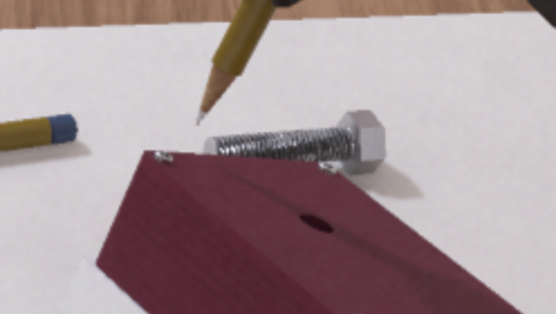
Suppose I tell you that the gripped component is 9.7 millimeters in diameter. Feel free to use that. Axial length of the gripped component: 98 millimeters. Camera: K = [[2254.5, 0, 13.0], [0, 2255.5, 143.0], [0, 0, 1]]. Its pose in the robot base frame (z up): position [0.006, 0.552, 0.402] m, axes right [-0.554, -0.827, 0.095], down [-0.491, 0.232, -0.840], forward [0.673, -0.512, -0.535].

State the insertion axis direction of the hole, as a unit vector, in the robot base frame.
[0.00, 0.32, -0.95]
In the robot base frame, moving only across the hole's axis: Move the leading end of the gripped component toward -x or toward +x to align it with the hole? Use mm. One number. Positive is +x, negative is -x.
-40.5
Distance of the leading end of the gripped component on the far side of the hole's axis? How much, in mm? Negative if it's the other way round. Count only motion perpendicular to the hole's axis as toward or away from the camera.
12.1
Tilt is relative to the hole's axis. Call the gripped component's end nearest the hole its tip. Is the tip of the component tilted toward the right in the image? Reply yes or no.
no
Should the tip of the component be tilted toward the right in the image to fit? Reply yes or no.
yes
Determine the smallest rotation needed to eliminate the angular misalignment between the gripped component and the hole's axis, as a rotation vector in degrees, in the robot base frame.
[-3, 2, 1]
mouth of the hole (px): (316, 223)
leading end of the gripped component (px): (196, 125)
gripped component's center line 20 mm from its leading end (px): (227, 65)
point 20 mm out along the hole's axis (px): (345, 161)
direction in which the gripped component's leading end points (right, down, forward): [-0.42, 0.85, 0.33]
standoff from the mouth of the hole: 7.9 mm
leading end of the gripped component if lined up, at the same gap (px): (328, 199)
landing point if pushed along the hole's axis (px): (185, 149)
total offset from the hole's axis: 44.1 mm
